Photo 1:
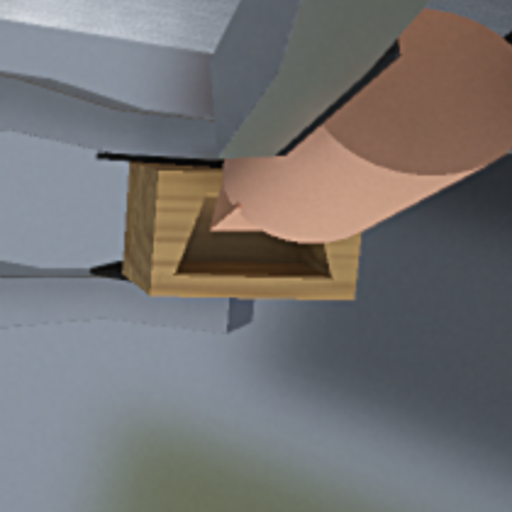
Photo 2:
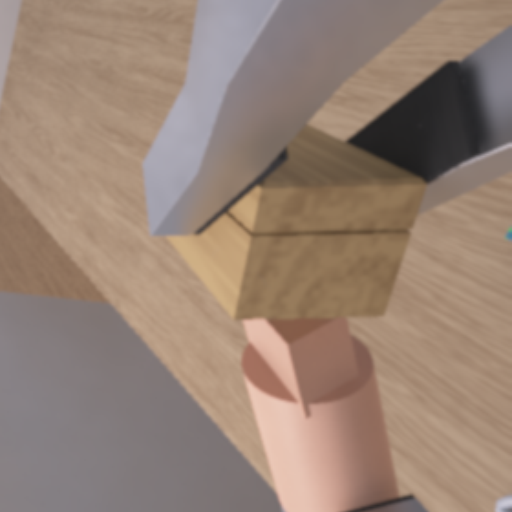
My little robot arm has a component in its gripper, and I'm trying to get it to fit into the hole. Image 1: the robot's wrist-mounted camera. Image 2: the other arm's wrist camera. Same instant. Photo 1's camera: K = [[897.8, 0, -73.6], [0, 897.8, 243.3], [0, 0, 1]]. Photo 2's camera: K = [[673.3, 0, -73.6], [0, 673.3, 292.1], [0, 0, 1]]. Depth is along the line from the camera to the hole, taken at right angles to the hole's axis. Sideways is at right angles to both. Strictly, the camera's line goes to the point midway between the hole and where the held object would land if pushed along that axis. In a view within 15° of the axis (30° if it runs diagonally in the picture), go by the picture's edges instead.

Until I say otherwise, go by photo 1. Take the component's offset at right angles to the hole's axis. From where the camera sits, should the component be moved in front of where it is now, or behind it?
behind
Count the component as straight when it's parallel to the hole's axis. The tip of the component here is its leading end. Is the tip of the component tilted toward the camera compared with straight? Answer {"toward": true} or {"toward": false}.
{"toward": false}
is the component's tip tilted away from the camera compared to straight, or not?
yes
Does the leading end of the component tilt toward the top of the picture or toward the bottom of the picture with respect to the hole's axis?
Down
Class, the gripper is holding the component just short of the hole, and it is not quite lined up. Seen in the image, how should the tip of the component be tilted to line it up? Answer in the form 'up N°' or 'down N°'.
up 20°
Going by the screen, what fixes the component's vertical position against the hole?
Bring it lower
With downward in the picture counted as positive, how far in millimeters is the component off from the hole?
-7.9 mm
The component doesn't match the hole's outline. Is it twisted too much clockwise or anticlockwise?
anticlockwise
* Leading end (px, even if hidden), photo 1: [278, 199]
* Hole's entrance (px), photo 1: [257, 236]
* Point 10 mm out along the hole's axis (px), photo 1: [278, 244]
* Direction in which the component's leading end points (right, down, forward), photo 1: [0.02, 0.22, 0.97]
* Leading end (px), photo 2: [289, 304]
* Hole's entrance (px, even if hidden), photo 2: [255, 265]
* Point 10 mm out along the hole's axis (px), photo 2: [245, 310]
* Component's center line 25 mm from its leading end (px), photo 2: [313, 400]
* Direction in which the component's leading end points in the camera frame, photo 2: [-0.40, -0.84, -0.37]
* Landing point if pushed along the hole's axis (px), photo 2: [299, 265]
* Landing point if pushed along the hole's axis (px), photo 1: [260, 194]
